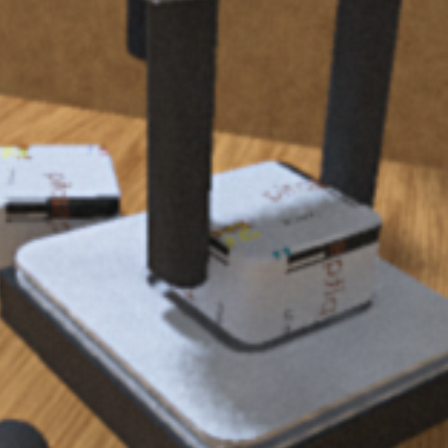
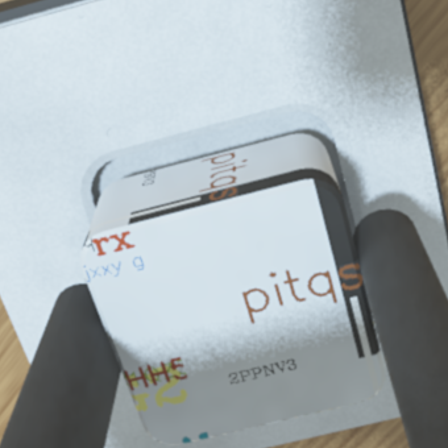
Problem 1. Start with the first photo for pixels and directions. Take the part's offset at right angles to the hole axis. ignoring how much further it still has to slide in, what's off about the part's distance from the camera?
it's too close
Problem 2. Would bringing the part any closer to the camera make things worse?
Yes
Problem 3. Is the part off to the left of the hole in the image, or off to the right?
It's off to the right.
